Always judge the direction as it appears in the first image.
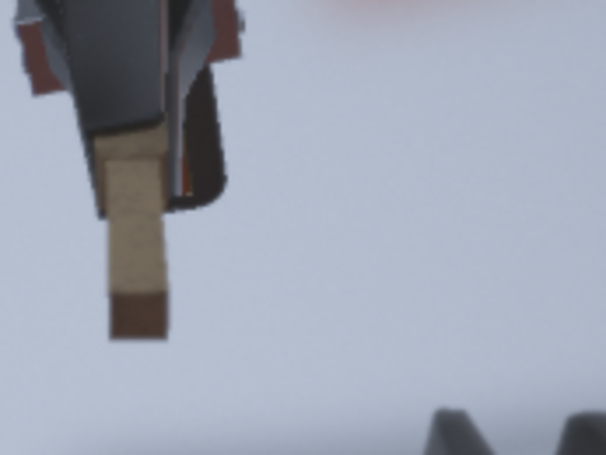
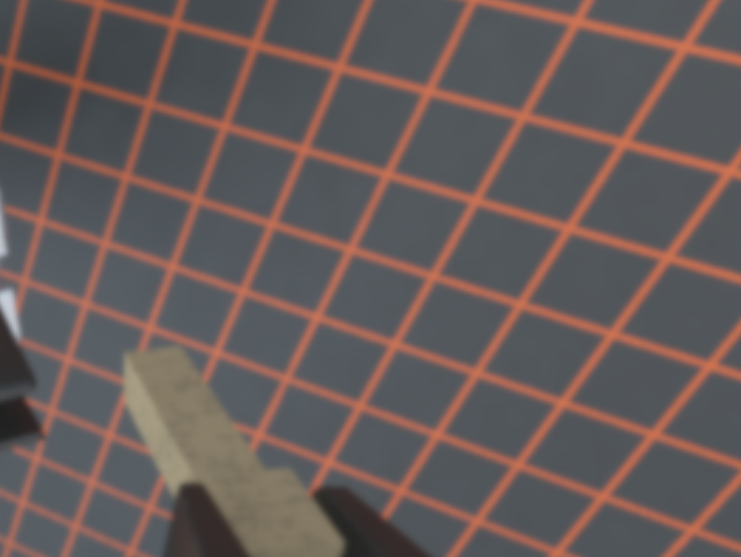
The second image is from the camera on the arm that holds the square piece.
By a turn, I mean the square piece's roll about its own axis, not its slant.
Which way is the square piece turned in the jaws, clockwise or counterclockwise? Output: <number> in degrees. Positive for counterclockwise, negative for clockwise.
-9
